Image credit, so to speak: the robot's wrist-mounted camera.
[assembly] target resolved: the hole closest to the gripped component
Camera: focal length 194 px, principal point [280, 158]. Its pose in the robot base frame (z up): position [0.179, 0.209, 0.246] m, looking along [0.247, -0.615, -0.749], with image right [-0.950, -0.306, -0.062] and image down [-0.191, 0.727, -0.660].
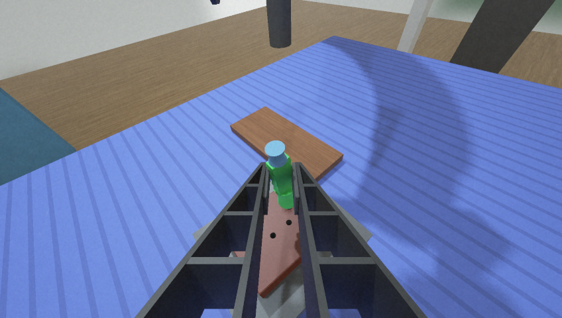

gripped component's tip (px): [289, 207]
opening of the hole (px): [288, 222]
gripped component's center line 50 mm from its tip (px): [280, 172]
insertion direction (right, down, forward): [0.06, 0.66, 0.75]
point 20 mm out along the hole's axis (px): [288, 211]
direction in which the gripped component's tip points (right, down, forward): [0.13, 0.60, 0.79]
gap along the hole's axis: 24.0 mm
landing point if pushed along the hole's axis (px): [290, 220]
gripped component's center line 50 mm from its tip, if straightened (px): [286, 166]

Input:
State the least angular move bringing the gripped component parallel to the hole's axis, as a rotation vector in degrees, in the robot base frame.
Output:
[5, -3, 0]

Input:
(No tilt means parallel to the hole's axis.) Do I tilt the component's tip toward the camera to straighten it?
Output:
Yes.

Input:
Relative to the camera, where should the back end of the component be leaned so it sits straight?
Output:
Away from the camera

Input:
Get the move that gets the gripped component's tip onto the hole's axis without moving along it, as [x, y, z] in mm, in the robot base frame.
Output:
[0.4, 2.3, 0.0]

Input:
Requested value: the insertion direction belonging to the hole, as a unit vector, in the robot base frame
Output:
[0.00, 0.00, -1.00]

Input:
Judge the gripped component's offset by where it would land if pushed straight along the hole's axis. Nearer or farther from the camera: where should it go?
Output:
nearer

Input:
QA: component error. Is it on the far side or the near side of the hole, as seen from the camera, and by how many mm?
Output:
Far side, 2.0 mm

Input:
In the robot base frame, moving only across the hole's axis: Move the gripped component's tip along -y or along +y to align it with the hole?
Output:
+y
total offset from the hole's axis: 2.3 mm
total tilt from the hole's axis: 6°
